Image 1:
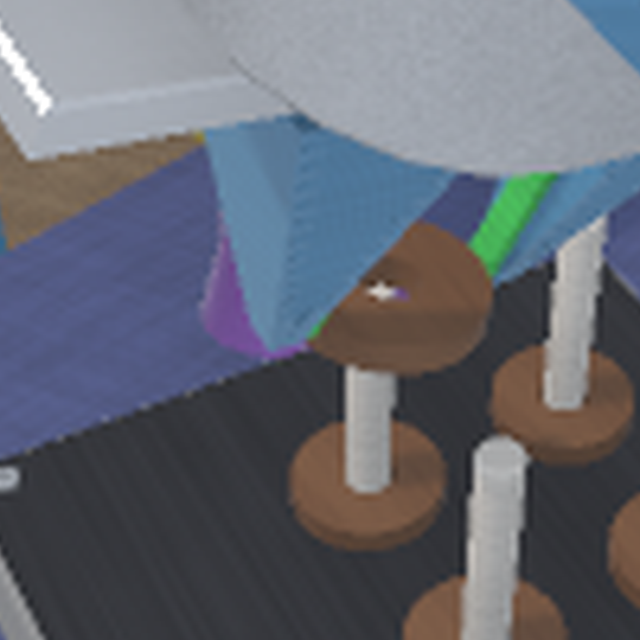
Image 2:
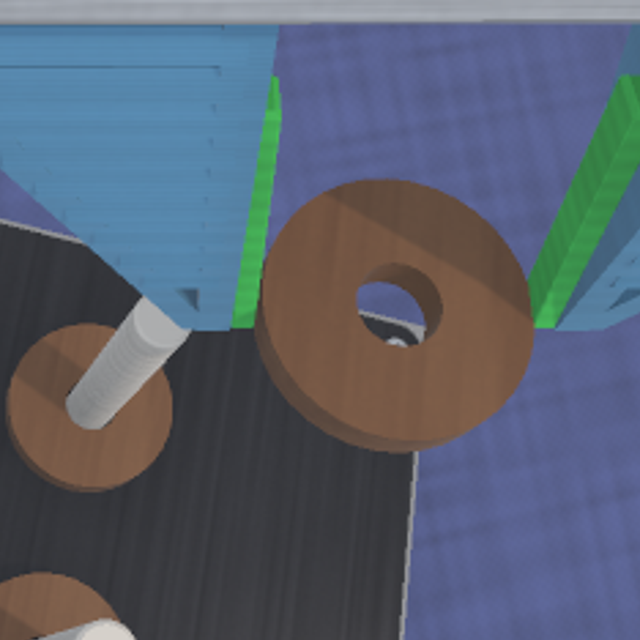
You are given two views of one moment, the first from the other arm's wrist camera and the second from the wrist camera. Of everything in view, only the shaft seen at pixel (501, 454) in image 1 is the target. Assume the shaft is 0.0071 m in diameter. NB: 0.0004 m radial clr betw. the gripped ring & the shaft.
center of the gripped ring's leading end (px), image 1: (385, 307)
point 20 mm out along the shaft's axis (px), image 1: (510, 351)
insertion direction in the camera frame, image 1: [-0.13, 0.74, 0.66]
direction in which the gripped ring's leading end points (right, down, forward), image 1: [-0.24, 0.77, 0.59]
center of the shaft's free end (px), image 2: (164, 318)
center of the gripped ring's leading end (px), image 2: (383, 321)
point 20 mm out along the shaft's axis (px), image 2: (214, 257)
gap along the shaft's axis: 29.1 mm
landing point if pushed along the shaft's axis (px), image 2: (276, 396)
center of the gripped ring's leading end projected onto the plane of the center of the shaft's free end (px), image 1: (382, 464)
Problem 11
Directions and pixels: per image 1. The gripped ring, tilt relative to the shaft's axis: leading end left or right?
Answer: left
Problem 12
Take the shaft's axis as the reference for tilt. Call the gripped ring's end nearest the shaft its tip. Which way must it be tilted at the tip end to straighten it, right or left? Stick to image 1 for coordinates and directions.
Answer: right
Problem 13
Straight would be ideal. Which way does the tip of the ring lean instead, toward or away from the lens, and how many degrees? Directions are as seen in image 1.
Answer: Toward the lens, 4°
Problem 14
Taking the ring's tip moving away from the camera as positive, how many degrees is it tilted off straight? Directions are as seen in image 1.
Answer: -4°
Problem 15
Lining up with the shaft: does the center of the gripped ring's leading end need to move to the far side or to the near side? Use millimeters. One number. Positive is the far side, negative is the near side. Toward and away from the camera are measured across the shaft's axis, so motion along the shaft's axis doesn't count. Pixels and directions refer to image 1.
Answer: 2.4
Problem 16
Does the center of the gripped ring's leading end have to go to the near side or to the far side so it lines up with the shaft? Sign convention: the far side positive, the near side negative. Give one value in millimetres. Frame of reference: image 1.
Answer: 2.4
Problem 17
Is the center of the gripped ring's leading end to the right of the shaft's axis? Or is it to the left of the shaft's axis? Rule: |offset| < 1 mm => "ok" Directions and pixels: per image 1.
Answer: left
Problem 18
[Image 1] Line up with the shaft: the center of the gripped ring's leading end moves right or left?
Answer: right
